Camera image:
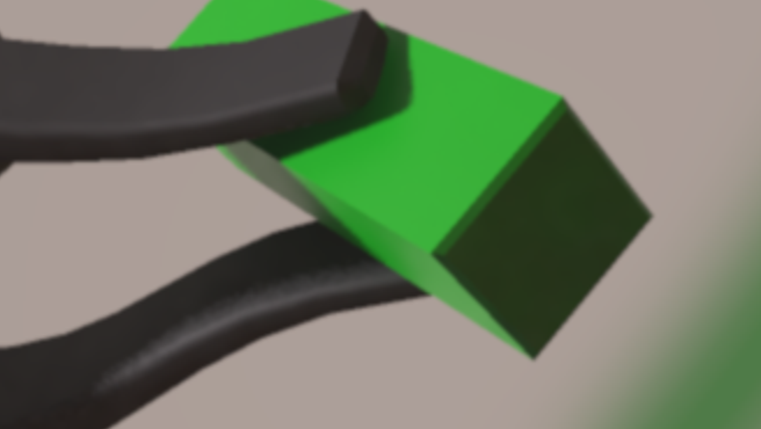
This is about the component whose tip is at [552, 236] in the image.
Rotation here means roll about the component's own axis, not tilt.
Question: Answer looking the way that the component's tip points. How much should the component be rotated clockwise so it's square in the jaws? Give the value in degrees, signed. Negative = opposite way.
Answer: -13

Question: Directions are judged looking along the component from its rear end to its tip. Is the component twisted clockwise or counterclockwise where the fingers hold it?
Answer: clockwise

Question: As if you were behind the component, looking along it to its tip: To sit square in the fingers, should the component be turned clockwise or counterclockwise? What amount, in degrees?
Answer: 13 deg counterclockwise

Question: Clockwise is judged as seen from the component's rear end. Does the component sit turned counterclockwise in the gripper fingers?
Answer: no
